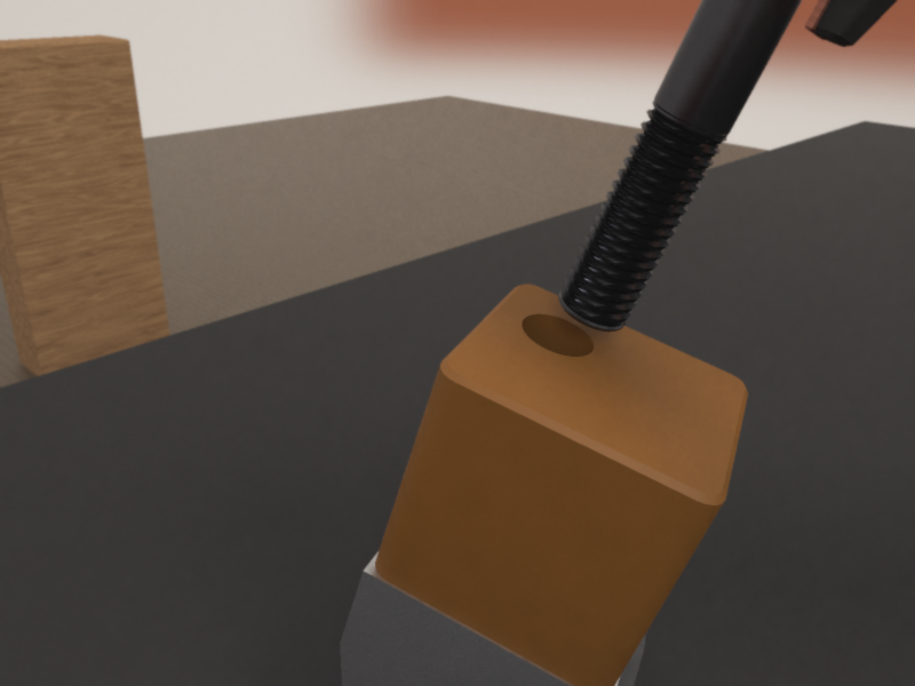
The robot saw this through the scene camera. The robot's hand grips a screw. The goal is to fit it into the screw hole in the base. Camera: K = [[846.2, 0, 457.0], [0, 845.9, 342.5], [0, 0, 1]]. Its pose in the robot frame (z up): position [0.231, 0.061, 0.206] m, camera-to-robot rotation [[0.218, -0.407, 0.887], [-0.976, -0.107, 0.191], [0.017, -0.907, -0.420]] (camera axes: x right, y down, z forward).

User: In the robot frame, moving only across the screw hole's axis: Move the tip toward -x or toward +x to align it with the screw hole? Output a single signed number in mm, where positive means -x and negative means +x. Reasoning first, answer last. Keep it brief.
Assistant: Move to the right ≈ -5.7 mm, along [-0.06, -0.96, -0.28]
Move away from the viewer ≈ -7.3 mm, along [1.00, -0.07, 0.03]
x: -5.7 × -0.06 + -7.3 × 1.0 = -7.0 mm
Answer: +7.0
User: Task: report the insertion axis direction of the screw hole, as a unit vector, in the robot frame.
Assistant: [0.05, 0.28, -0.96]
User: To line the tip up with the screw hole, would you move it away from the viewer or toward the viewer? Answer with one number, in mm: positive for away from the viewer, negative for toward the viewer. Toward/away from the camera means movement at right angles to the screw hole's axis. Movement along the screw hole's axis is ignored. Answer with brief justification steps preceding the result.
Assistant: Tip at (590, 311), screw hole at (557, 334)
Gap along the axis ≈ 6.4 mm
Pushed straight in, it lands at (582, 331)
Its miss has a component of 12.1 px away from the viewer
Scale that way ≈ 1.66 px/mm
Offset = 12.1 / 1.66 = 7.3 mm
Answer: -7.3
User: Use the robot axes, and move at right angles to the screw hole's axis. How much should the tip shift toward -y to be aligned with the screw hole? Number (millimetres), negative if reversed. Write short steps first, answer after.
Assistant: Move to the right ≈ -5.7 mm, along [-0.06, -0.96, -0.28]
Move away from the viewer ≈ -7.3 mm, along [1.00, -0.07, 0.03]
y: -5.7 × -0.96 + -7.3 × -0.07 = 6.0 mm
Answer: -6.0
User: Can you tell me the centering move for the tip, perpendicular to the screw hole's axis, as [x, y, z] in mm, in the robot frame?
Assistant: [-6.9, 5.9, 1.4]
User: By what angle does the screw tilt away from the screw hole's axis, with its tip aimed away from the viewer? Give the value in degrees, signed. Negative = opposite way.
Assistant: 0
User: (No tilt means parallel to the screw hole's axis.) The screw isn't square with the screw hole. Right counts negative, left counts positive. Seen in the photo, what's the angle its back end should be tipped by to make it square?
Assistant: 4°
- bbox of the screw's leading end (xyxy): [559, 292, 621, 331]
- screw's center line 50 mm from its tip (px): (677, 142)
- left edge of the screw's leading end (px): (560, 297)
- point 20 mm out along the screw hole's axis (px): (584, 269)
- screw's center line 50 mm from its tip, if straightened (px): (664, 136)
